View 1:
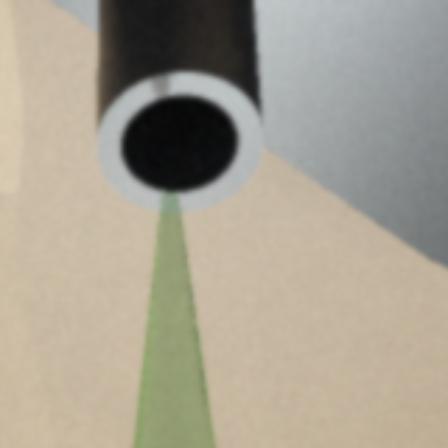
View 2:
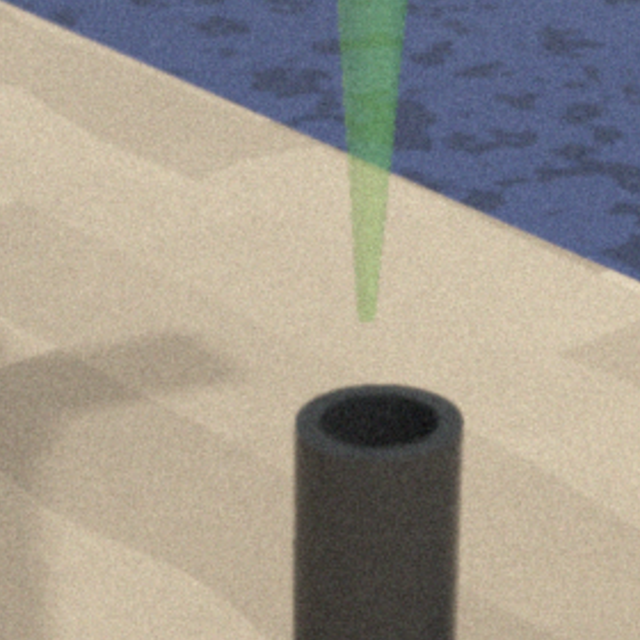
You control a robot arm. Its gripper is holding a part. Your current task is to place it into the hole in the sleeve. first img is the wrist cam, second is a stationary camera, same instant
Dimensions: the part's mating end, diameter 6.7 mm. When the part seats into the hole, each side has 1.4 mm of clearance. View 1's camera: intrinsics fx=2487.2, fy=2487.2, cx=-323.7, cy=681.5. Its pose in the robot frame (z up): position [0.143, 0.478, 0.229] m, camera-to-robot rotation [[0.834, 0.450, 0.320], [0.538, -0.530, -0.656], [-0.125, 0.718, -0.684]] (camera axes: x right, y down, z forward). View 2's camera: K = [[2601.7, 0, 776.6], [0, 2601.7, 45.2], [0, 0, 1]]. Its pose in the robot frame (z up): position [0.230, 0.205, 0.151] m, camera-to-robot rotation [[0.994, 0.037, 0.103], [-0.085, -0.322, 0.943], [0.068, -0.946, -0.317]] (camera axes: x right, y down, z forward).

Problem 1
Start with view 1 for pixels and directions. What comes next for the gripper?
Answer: It's lined up and straight, so guide it straight in.
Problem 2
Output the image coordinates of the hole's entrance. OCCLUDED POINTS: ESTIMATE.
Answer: [179, 144]
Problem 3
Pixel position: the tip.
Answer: [169, 199]
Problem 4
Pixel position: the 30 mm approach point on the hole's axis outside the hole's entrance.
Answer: [184, 381]
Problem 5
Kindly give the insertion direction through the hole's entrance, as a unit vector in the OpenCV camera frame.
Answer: [0.13, -0.72, 0.68]
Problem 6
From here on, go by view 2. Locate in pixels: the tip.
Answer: [366, 319]
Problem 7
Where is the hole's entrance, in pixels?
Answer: [379, 420]
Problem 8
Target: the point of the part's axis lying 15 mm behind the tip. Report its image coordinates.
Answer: [369, 138]
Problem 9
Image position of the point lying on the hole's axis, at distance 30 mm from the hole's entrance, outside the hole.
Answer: [387, 61]
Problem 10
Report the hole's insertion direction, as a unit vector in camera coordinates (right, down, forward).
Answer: [-0.07, 0.95, 0.32]
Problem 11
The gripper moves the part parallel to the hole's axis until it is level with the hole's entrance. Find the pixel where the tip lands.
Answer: [364, 419]
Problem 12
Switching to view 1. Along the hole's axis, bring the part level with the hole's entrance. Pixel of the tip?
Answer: [168, 135]
